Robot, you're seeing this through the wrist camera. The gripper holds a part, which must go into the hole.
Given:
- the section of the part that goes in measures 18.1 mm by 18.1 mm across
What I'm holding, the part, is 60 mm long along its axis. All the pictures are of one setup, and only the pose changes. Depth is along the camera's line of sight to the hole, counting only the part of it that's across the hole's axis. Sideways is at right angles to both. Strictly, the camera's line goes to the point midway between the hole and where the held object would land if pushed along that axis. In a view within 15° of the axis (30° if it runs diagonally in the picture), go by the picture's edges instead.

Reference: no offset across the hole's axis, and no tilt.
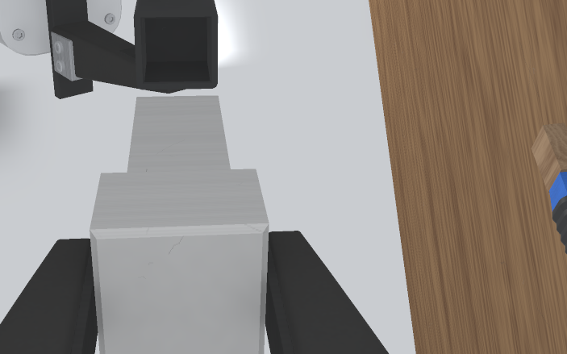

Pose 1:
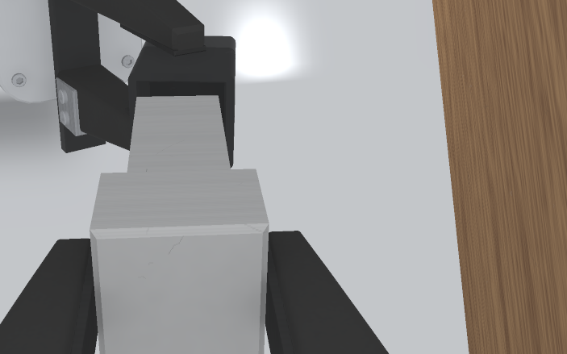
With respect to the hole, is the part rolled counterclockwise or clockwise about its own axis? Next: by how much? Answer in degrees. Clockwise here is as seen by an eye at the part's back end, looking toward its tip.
0 deg
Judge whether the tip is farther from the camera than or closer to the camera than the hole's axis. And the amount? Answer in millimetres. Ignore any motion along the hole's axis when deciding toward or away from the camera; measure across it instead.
2 mm closer
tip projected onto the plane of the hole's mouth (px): (182, 114)
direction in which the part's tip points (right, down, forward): [-0.09, -0.39, 0.92]
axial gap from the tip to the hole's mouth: 11 mm

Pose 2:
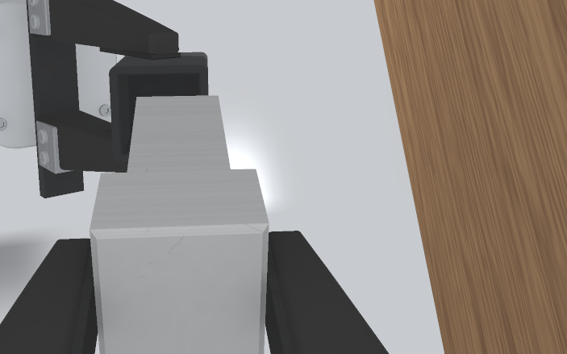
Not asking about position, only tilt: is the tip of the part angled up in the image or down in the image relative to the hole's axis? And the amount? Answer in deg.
12 deg up
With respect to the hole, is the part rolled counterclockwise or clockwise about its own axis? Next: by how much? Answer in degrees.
1 deg clockwise
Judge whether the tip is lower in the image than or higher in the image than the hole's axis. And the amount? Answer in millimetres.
0 mm
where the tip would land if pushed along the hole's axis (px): (182, 113)
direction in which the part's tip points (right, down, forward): [-0.09, -0.39, 0.92]
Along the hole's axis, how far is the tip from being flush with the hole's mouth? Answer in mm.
Unclear when looking along the axis: roughly 15 to 34 mm. A side view would help.

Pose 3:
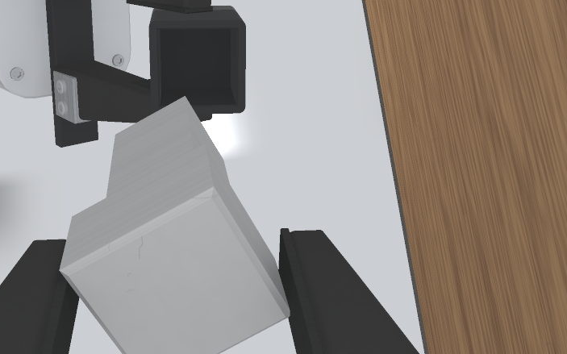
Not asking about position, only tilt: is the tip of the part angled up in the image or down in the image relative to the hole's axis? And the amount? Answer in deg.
3 deg up
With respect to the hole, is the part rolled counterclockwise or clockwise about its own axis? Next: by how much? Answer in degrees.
29 deg counterclockwise
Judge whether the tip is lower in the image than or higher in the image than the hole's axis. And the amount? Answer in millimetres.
13 mm lower
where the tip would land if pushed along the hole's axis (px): (170, 114)
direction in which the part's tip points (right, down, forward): [-0.12, -0.32, 0.94]
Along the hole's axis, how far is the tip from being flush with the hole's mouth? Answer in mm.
Unclear when looking along the axis: roughly 20 to 39 mm. A side view would help.

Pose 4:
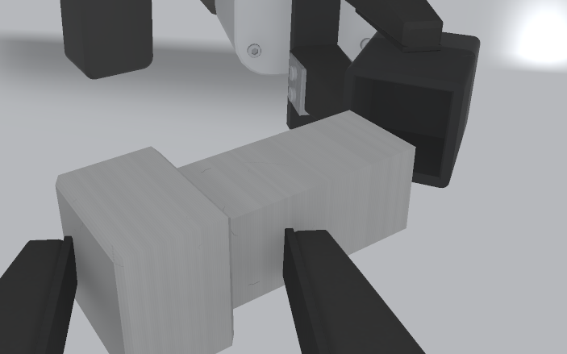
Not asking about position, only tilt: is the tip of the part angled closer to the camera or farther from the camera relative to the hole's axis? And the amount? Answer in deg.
14 deg closer
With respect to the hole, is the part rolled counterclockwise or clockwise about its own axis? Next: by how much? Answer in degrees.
0 deg
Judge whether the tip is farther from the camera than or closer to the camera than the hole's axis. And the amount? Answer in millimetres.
0 mm
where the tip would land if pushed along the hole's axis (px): (397, 128)
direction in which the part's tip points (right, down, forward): [0.84, -0.26, 0.47]
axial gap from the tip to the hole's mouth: 19 mm

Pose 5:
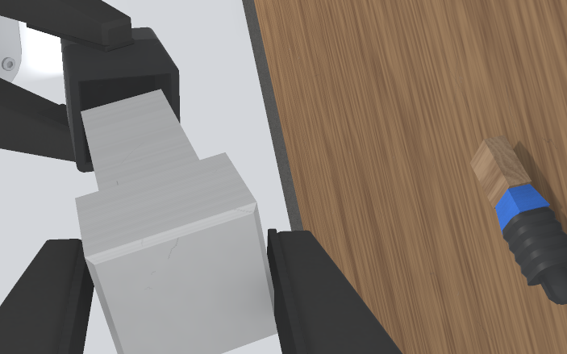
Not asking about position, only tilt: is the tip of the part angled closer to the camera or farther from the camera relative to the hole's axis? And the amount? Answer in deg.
0 deg
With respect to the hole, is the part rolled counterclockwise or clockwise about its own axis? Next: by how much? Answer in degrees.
11 deg counterclockwise
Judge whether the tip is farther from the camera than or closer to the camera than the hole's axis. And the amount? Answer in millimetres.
0 mm
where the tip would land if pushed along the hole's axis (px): (125, 119)
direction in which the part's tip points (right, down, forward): [-0.29, -0.38, 0.88]
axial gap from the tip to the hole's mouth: 10 mm

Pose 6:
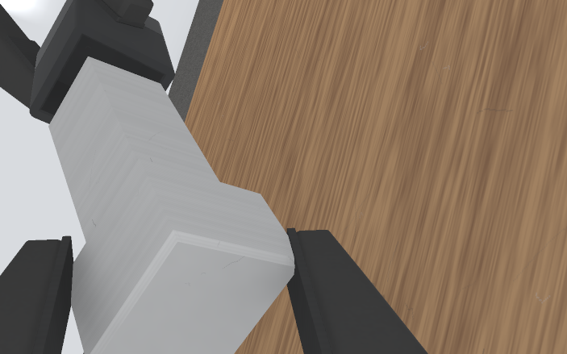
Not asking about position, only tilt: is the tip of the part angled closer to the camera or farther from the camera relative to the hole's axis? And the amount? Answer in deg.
7 deg closer
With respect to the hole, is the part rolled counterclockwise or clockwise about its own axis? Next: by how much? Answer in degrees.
0 deg
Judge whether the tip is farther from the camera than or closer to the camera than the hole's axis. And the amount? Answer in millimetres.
2 mm closer
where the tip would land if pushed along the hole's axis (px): (104, 84)
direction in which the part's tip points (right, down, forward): [-0.39, -0.53, 0.75]
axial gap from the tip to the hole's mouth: 10 mm

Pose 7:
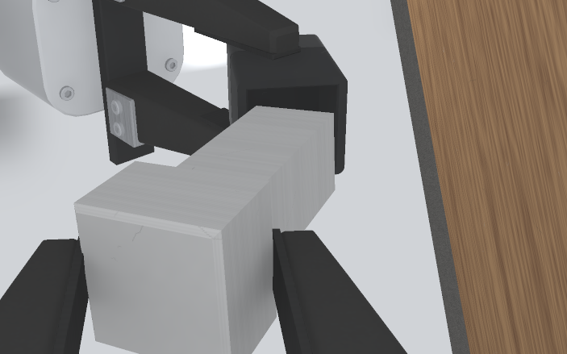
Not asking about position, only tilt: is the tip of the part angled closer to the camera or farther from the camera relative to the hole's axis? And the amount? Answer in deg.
14 deg farther
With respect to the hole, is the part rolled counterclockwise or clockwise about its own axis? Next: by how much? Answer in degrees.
3 deg counterclockwise
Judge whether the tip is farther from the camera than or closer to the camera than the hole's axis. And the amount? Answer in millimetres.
0 mm
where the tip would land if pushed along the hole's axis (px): (289, 131)
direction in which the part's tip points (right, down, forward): [0.44, -0.32, 0.84]
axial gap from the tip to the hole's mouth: 8 mm
